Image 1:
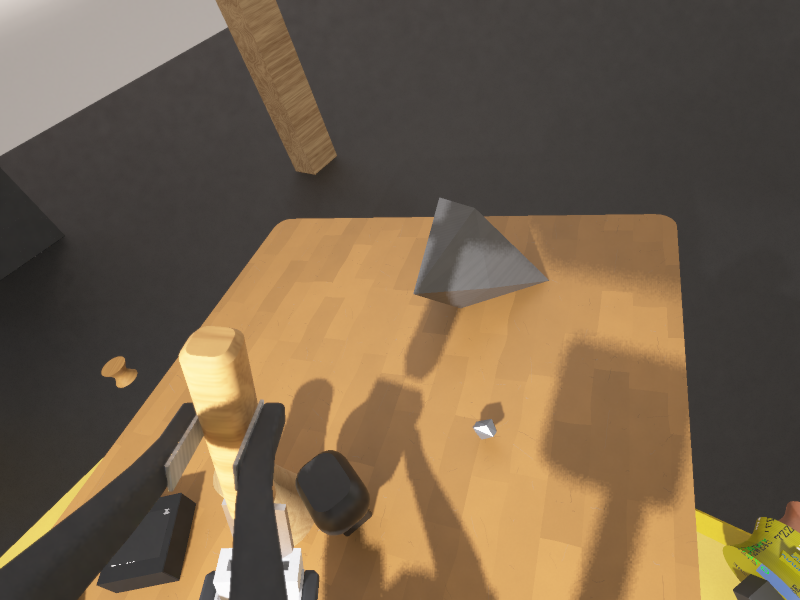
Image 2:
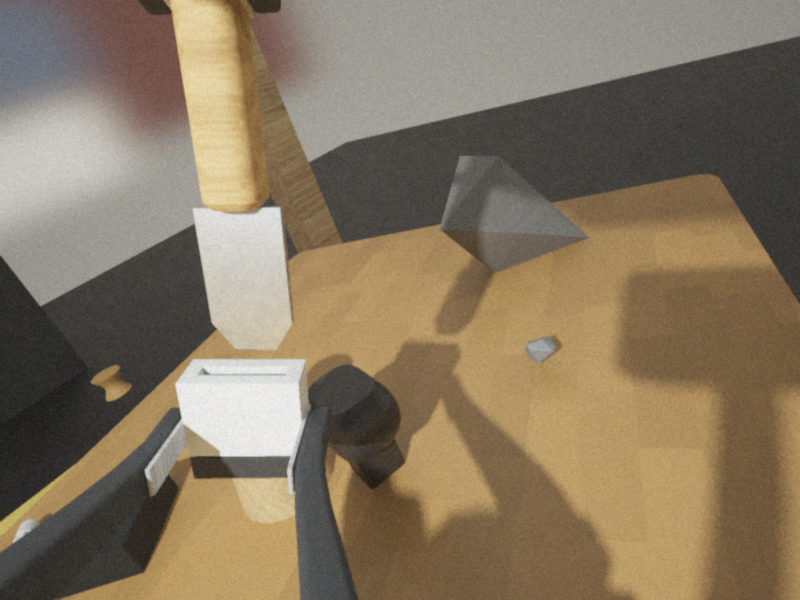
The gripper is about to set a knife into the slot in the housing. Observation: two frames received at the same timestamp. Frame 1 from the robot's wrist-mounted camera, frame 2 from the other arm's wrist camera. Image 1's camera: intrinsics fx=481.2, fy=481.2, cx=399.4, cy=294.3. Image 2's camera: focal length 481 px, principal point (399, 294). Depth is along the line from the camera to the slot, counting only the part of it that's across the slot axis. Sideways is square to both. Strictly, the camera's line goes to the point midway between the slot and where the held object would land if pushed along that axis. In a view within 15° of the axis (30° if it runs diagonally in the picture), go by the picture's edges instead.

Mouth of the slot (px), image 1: (258, 564)
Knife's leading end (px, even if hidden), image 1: (267, 555)
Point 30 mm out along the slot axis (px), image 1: (249, 530)
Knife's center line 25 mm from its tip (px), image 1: (259, 524)
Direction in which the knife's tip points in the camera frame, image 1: [-0.05, 0.79, 0.61]
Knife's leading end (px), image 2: (256, 348)
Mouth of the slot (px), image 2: (243, 370)
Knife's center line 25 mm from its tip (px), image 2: (245, 261)
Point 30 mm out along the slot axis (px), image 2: (230, 270)
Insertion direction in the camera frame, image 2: [-0.01, 0.92, 0.38]
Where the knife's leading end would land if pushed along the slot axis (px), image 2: (259, 370)
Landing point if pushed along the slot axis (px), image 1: (269, 563)
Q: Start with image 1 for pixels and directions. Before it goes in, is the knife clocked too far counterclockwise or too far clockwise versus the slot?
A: clockwise
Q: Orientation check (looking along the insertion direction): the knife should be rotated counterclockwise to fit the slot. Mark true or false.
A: True
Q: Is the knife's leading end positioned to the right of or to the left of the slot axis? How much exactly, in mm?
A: 4.1 mm right
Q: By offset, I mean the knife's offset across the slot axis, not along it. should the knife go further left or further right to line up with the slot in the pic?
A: further left
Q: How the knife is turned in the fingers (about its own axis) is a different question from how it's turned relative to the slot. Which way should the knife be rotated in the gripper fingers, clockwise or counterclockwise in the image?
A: Counterclockwise
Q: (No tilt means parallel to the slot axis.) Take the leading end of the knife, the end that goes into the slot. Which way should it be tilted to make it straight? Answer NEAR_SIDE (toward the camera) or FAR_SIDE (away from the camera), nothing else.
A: FAR_SIDE
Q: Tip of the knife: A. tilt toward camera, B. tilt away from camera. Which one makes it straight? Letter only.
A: B
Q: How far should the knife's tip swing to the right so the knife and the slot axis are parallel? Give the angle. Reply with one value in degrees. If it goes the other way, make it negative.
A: -1
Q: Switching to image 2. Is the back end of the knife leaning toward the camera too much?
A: No
